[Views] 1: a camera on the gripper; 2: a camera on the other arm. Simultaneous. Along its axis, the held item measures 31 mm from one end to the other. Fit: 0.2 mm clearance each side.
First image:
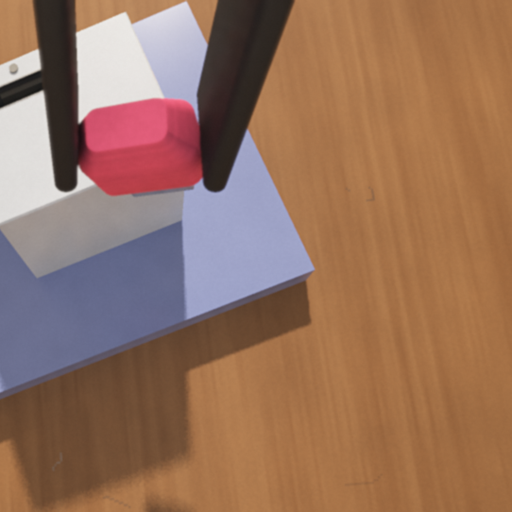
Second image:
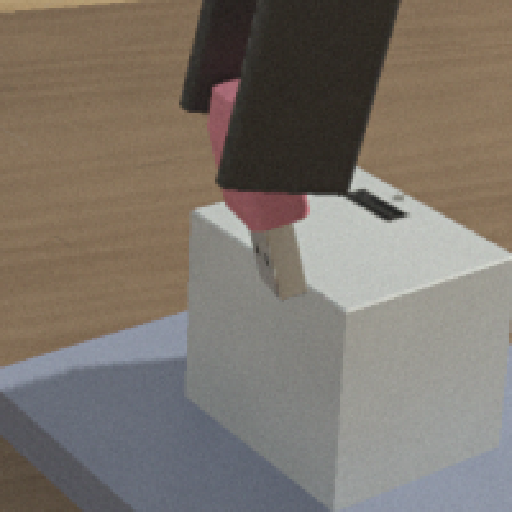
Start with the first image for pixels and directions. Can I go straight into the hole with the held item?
Not yet. Swing the held item's rear end 12° right and 10° farther from the camera, pivoting on its lower end. Twist it 20° counterclockwise, as seen from its rear end. Shift the held item 2.34 cm left and 3.03 cm farther from the camera. Then guide it straight in.
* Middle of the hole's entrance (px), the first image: (21, 88)
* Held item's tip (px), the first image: (162, 182)
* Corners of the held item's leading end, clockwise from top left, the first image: (132, 174), (193, 166), (194, 189), (133, 197)
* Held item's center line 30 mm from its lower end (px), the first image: (127, 127)
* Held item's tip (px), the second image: (283, 285)
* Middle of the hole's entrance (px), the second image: (375, 205)
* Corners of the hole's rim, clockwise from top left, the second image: (341, 195), (363, 189), (409, 215), (387, 222)
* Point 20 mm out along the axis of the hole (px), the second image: (382, 94)
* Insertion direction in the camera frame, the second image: [-0.05, 0.93, 0.35]
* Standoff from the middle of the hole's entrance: 0.26 cm
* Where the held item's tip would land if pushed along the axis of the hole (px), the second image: (283, 300)
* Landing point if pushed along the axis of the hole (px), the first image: (162, 188)
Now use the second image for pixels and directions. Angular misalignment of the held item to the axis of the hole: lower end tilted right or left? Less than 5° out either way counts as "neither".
Right
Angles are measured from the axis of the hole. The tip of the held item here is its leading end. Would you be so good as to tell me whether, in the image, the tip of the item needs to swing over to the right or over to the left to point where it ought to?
It needs to swing 14° over to the left.
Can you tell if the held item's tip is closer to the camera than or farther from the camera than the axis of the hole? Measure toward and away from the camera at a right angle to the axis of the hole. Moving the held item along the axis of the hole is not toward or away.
Closer
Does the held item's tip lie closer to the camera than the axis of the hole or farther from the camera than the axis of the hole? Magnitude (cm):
Closer, 3.57 cm
